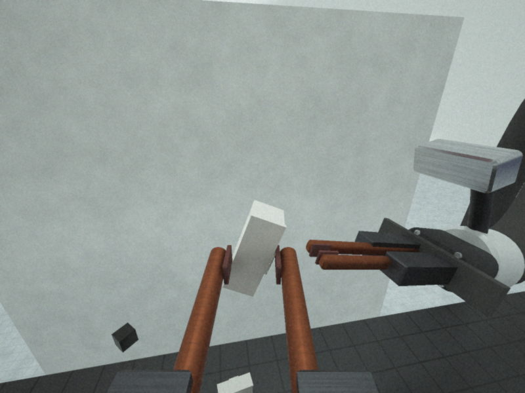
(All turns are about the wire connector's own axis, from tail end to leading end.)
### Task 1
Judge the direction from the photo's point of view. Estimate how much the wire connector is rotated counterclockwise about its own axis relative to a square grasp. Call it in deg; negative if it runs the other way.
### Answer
-20

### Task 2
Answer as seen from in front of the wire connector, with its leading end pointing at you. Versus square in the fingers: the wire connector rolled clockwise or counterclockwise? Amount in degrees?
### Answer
20° counterclockwise

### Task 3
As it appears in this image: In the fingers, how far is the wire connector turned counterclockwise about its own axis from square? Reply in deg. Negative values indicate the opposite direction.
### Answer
-20

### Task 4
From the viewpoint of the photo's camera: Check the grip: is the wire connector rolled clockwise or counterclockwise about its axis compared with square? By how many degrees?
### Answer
20° clockwise
